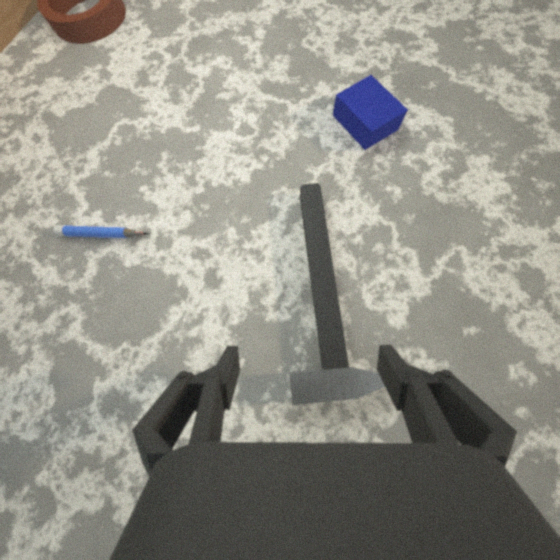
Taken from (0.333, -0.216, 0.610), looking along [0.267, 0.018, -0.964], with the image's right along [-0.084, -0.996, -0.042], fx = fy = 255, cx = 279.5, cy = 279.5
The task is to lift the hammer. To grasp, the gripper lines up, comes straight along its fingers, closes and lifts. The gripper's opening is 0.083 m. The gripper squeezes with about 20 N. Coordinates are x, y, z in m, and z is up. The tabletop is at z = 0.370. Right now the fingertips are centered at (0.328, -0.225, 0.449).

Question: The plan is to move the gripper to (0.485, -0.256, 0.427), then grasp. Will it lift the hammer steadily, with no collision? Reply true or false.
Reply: false

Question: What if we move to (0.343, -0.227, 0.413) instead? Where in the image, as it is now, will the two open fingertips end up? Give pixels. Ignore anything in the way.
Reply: (249, 335) and (360, 334)

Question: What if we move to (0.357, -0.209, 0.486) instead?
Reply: (191, 302) and (358, 300)

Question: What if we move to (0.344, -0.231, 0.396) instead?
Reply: (258, 334) and (360, 333)

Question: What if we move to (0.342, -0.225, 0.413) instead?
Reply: (247, 336) and (358, 335)
